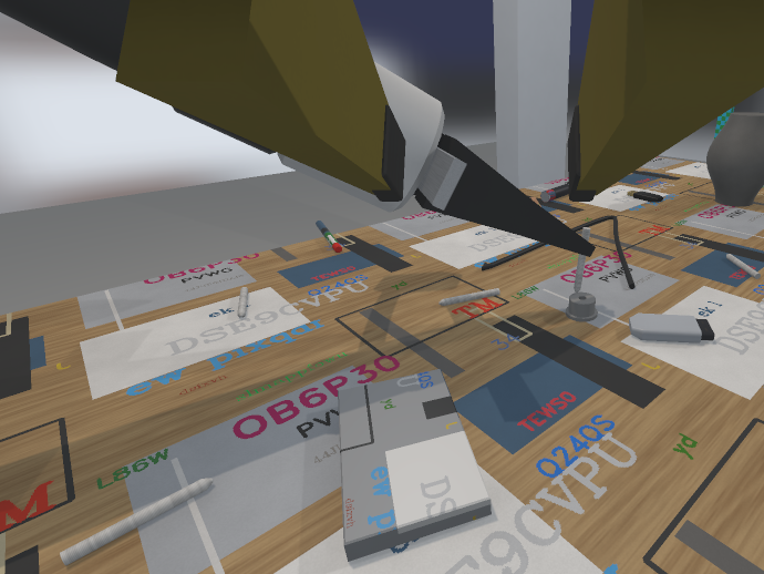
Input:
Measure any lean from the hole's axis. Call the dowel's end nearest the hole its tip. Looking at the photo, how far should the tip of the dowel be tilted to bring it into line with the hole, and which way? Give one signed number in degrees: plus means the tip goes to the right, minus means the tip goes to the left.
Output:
5°
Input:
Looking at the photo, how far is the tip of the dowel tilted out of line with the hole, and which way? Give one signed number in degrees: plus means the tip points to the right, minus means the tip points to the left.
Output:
-5°
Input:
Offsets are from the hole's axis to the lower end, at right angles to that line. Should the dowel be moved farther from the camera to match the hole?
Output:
No
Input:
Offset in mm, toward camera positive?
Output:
-7.0 mm
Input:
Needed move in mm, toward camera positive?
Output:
7.0 mm
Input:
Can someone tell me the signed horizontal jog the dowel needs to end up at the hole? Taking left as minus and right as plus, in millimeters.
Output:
+4.2 mm
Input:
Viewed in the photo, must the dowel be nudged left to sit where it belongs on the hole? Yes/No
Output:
No
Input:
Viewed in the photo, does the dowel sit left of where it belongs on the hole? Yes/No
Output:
Yes
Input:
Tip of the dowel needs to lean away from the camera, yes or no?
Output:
Yes
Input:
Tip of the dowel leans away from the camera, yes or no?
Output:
No
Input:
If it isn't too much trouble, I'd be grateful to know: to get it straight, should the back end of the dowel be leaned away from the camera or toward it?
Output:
Toward
